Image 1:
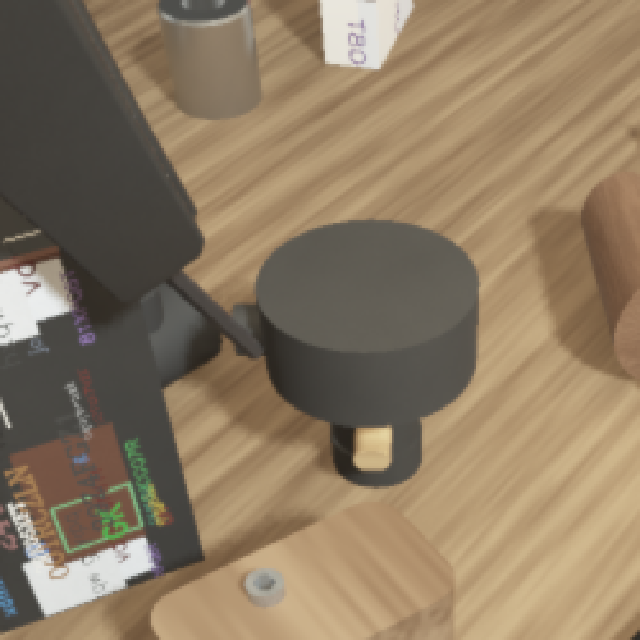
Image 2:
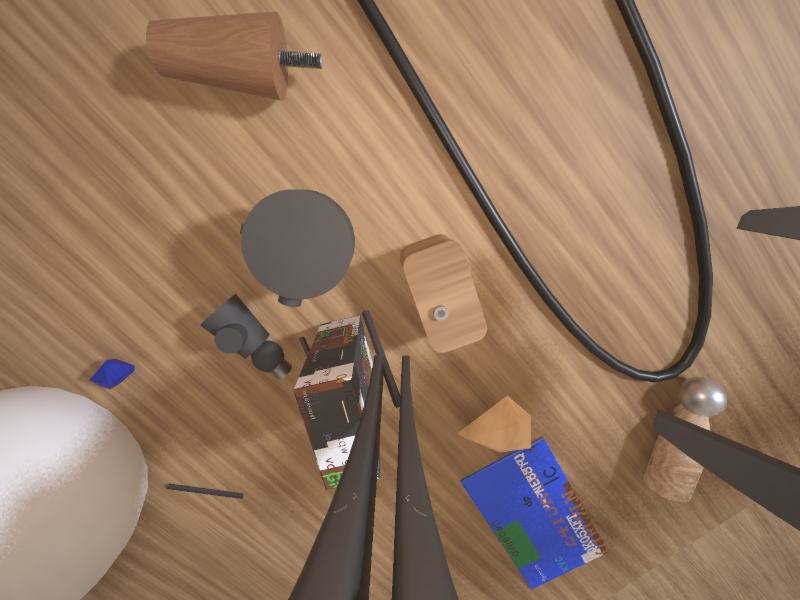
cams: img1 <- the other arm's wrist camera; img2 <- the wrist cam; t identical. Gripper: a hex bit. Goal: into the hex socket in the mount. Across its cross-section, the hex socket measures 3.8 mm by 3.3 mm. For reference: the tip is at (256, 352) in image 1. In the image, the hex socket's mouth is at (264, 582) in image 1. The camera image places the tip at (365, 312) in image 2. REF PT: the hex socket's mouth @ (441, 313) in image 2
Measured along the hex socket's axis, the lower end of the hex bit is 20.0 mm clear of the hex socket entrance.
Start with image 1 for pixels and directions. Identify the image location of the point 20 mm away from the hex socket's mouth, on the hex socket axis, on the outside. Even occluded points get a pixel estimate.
(247, 492)

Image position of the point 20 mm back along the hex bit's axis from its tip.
(186, 288)

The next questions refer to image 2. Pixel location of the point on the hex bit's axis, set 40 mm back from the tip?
(396, 398)

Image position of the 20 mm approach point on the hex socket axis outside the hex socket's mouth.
(449, 328)

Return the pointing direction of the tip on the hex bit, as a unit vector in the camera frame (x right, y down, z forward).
[-0.30, -0.67, 0.68]

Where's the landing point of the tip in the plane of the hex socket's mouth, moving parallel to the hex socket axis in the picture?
(366, 298)

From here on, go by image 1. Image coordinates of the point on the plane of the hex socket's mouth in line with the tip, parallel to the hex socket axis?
(271, 446)

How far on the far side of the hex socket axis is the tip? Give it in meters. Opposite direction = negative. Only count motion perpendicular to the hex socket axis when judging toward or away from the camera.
+0.033

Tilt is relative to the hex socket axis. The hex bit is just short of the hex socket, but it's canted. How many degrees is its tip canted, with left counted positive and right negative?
-27°

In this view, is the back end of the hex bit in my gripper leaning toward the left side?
Yes

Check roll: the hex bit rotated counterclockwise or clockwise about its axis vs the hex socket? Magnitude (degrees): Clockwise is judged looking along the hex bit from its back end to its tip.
Unclear from this view: probably between 48 degrees clockwise and 14 degrees clockwise. I'd look again from closer, or from another side.

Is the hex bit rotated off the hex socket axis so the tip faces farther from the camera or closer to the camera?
farther

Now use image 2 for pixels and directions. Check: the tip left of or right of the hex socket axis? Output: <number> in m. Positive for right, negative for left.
-0.030

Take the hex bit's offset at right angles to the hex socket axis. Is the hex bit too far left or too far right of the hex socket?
left

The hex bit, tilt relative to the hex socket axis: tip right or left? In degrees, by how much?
left, 9 degrees

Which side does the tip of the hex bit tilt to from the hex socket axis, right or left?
left
